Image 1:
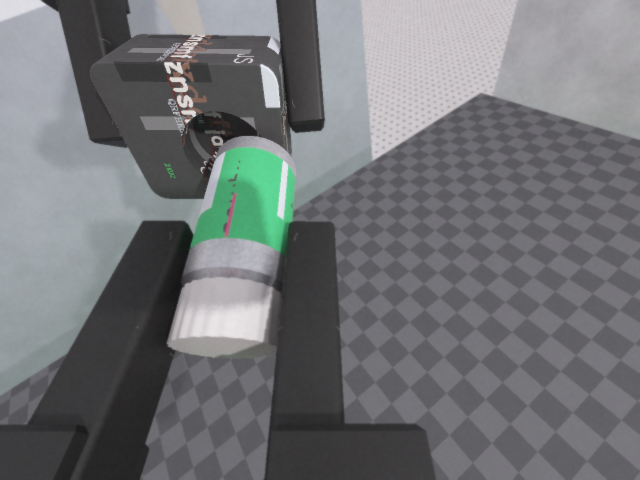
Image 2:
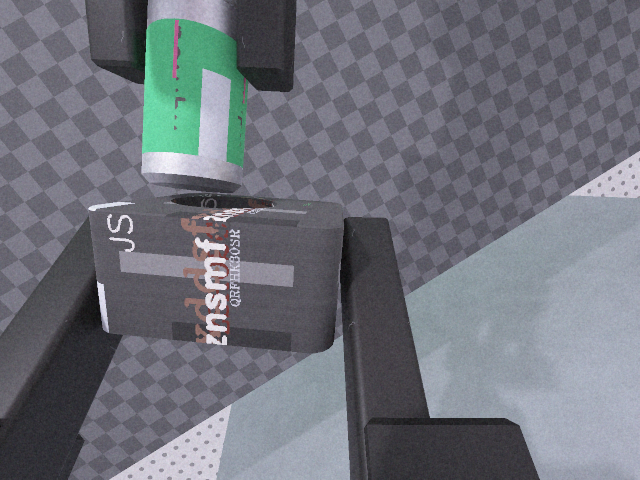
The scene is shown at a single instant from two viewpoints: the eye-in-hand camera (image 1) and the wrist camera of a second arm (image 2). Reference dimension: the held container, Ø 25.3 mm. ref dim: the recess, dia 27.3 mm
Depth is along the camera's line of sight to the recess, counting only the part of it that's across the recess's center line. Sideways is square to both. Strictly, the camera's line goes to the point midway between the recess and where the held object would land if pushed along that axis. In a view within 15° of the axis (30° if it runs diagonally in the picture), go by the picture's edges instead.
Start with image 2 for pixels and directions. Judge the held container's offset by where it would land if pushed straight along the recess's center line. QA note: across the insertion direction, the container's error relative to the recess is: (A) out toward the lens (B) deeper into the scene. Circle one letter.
B
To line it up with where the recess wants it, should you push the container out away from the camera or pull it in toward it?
Pull in
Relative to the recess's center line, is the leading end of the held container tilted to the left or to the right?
Left
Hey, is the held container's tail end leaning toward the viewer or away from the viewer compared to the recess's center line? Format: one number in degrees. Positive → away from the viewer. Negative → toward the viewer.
8.4
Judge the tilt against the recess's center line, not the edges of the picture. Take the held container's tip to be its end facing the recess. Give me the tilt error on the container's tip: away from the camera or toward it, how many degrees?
Toward the camera, 8.4°
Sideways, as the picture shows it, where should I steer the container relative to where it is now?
Further right
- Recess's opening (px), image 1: [226, 152]
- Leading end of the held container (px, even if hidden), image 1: [257, 164]
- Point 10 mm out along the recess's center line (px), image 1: [219, 170]
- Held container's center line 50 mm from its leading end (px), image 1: [232, 314]
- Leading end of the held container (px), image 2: [194, 188]
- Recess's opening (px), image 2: [227, 201]
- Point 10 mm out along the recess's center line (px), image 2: [227, 163]
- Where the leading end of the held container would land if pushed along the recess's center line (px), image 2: [194, 198]
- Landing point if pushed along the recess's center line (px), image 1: [258, 159]
